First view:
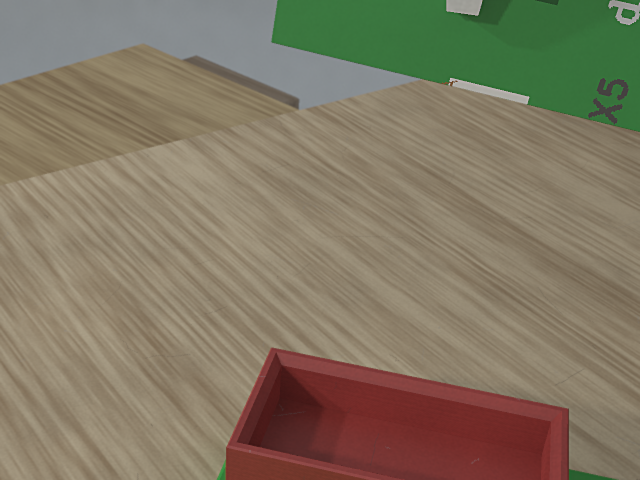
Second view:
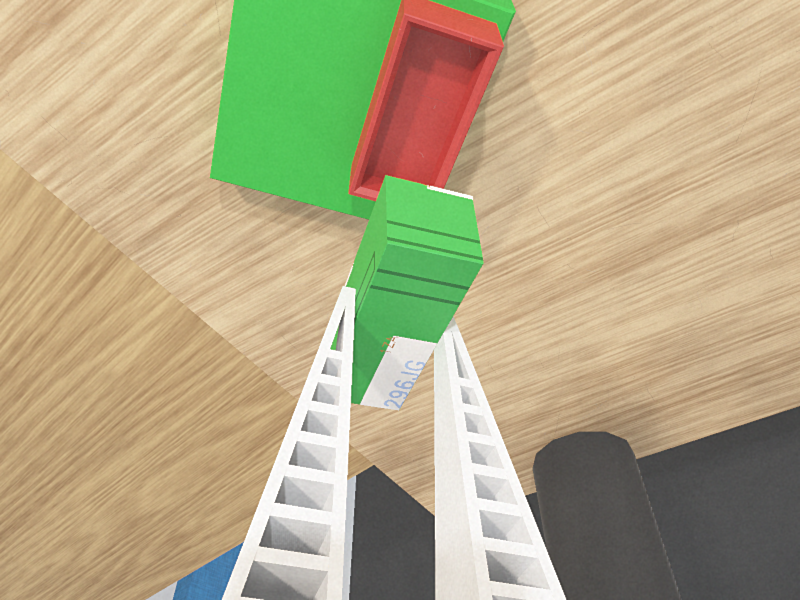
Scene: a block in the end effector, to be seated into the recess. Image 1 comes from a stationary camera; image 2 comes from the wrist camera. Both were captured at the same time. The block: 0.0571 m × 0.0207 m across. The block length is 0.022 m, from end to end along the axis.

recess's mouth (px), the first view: (405, 426)
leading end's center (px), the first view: (458, 66)
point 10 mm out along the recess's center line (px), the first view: (411, 391)
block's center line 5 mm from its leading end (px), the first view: (465, 36)
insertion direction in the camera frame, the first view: [-0.07, 0.84, 0.53]
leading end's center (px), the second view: (391, 271)
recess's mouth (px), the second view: (419, 126)
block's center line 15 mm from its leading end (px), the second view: (393, 316)
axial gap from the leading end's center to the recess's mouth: 87.5 mm
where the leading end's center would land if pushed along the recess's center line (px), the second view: (394, 117)
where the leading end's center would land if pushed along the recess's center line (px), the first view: (395, 456)
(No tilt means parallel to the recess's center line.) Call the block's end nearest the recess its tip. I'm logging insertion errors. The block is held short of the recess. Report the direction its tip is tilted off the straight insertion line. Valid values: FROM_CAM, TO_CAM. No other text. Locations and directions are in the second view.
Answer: TO_CAM
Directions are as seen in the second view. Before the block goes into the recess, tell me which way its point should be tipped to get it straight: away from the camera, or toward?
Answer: Away
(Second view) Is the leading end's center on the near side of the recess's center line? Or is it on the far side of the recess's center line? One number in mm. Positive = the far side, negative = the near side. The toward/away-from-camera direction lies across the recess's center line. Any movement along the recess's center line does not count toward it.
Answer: -3.8
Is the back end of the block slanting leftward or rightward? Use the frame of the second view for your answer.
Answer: It slants rightward.
